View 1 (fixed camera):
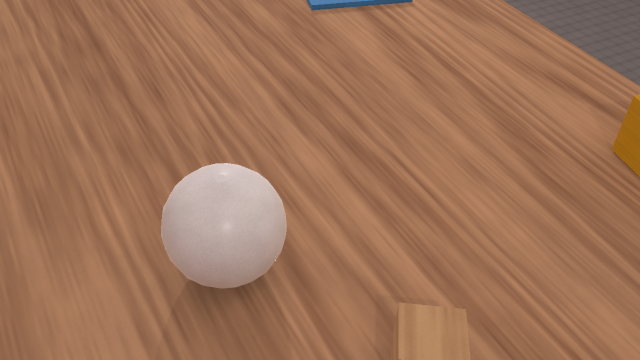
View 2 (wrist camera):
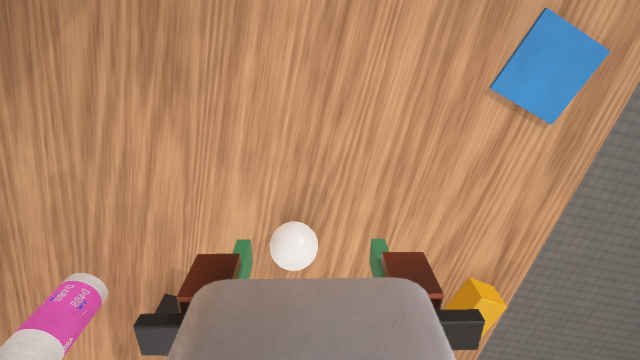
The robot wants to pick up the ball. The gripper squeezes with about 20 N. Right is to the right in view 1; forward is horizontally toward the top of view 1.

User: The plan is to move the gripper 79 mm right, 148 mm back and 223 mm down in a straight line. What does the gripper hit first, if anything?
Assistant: The ball
